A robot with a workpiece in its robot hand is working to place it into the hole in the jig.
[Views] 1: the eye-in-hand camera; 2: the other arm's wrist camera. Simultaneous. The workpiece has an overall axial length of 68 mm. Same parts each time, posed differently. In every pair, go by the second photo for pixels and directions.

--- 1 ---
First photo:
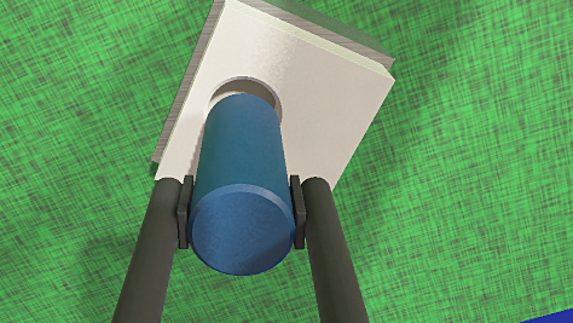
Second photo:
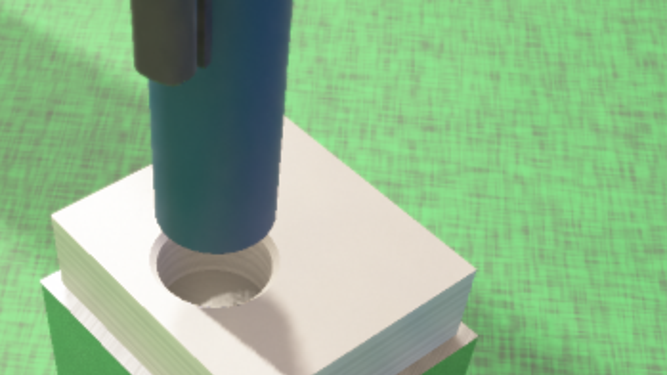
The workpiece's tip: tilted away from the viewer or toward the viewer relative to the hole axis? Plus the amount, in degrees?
0 degrees
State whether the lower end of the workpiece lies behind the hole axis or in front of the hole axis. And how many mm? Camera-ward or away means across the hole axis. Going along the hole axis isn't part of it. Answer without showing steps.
0.0 mm
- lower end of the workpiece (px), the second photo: (215, 215)
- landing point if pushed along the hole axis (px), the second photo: (214, 259)
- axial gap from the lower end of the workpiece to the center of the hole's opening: 12.8 mm

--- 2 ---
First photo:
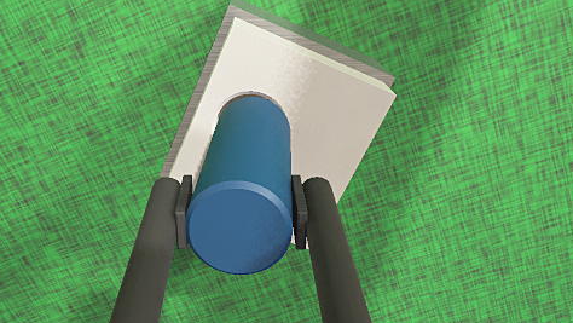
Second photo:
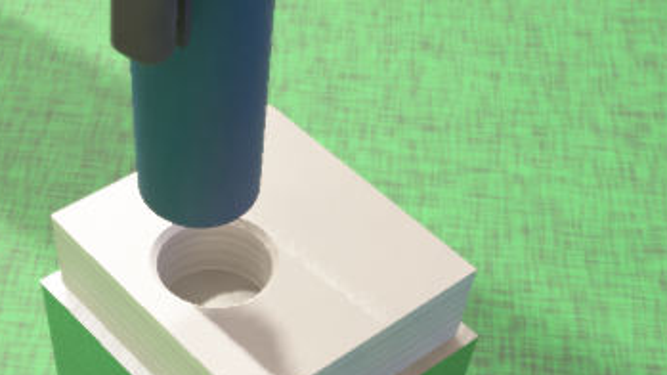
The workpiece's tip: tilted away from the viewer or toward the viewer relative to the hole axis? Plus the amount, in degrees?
away, 5 degrees
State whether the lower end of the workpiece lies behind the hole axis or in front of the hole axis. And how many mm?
behind, 3.2 mm
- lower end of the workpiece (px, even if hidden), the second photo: (198, 186)
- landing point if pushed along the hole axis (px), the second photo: (199, 248)
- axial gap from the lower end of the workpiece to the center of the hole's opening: 17.8 mm

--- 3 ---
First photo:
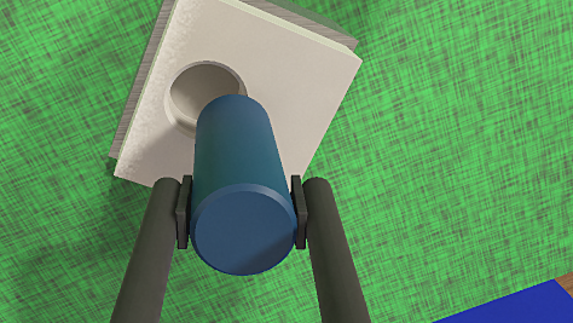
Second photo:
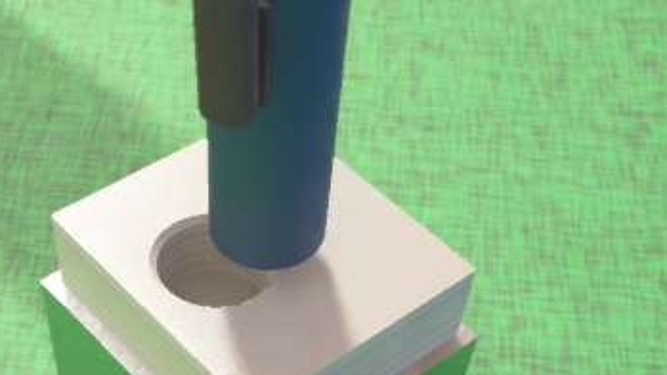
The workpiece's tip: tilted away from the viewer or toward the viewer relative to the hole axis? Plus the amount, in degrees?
away, 2 degrees
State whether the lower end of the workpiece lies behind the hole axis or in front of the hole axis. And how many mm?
behind, 4.6 mm
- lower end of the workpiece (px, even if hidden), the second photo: (267, 230)
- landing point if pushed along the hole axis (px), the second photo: (266, 247)
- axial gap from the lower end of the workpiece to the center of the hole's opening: 4.9 mm

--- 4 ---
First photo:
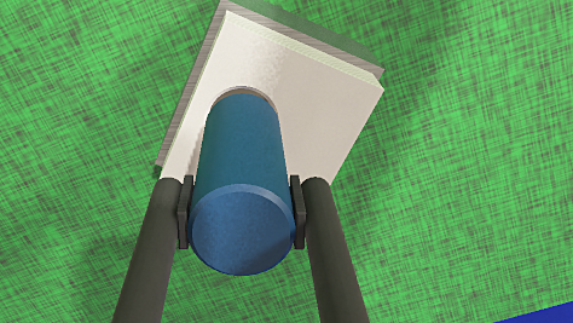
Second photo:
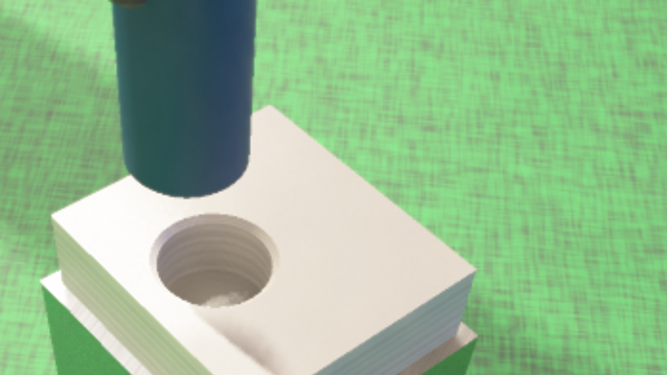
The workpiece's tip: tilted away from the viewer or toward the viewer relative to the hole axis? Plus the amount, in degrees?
0 degrees
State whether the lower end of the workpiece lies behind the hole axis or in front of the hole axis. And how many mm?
behind, 3.9 mm
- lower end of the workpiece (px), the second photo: (186, 159)
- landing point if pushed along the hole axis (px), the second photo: (187, 246)
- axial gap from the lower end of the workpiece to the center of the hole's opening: 24.1 mm

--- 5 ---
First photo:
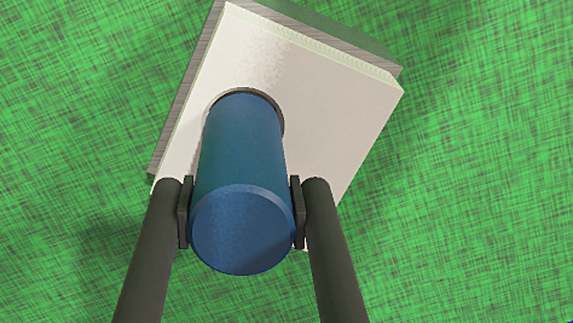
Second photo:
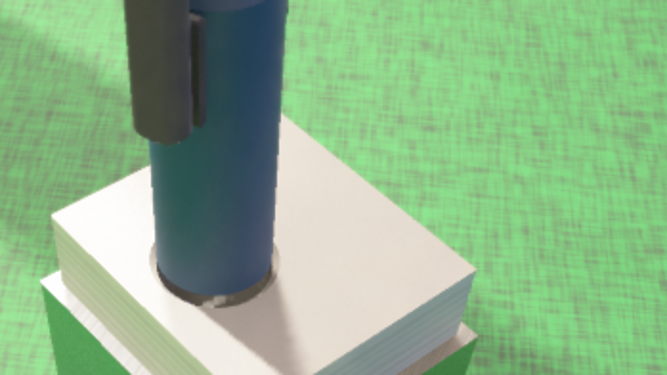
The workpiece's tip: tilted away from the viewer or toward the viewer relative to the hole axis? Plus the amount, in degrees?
0 degrees
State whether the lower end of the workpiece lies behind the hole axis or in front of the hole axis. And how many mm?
in front, 0.1 mm
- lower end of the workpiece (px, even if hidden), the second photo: (214, 257)
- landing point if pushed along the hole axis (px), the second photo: (214, 259)
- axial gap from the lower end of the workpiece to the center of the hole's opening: 0.6 mm

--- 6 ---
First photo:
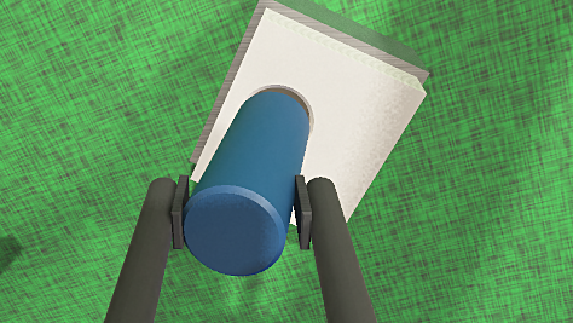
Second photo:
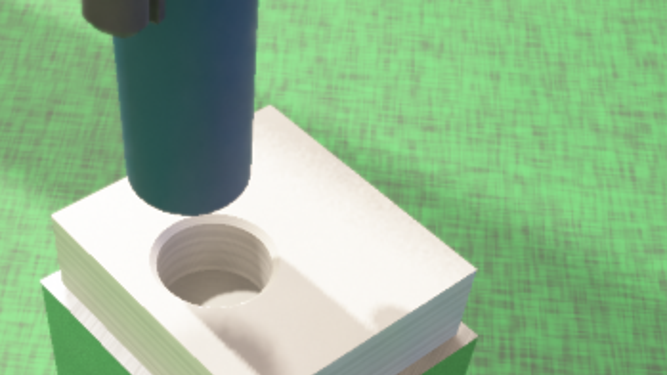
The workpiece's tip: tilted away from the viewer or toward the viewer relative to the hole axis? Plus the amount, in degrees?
away, 5 degrees
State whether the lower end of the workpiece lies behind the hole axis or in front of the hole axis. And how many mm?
behind, 3.1 mm
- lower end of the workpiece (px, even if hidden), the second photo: (189, 173)
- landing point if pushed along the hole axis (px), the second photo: (189, 249)
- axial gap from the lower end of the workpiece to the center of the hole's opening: 21.3 mm
